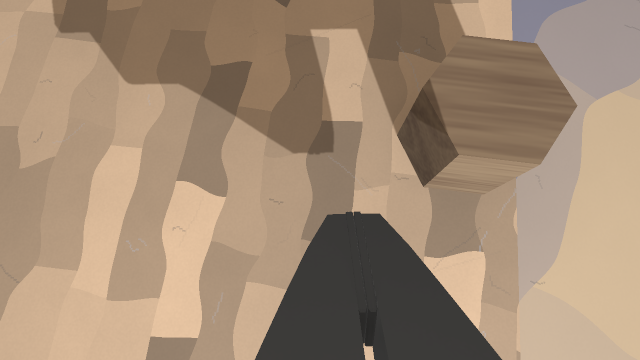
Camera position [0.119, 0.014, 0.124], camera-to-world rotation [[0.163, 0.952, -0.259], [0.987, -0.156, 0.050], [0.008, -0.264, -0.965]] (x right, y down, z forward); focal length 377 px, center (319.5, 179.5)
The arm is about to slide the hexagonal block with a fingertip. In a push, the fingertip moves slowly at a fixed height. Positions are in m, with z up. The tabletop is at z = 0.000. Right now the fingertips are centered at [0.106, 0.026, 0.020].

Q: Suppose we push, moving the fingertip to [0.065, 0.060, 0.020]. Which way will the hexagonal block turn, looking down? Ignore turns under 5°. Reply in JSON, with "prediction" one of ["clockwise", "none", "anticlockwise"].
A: {"prediction": "clockwise"}

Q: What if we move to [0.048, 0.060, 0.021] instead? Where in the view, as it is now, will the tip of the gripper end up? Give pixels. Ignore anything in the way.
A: [423, 34]
